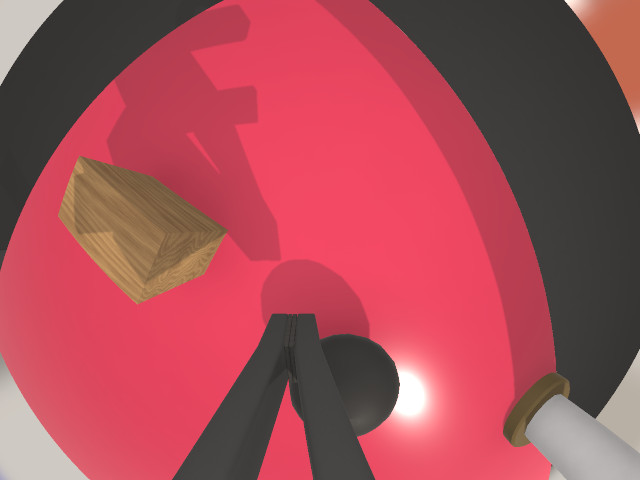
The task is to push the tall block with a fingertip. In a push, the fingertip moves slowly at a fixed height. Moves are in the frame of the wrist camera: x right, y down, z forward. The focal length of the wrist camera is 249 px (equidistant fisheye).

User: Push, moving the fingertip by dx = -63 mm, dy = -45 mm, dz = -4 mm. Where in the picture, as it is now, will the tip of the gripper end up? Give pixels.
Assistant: (157, 226)

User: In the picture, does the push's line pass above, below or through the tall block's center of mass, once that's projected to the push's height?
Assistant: Above it

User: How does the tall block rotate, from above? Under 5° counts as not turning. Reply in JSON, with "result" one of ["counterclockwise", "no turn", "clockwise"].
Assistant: {"result": "counterclockwise"}

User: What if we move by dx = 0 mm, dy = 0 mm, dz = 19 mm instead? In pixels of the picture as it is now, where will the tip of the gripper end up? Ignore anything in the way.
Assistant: (298, 318)

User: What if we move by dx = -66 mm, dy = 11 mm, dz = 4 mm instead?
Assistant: (169, 337)

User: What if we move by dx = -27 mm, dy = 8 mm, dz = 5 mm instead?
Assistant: (238, 341)

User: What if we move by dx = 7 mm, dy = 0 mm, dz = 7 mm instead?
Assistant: (311, 327)

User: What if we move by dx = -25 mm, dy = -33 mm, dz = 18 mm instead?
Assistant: (246, 253)
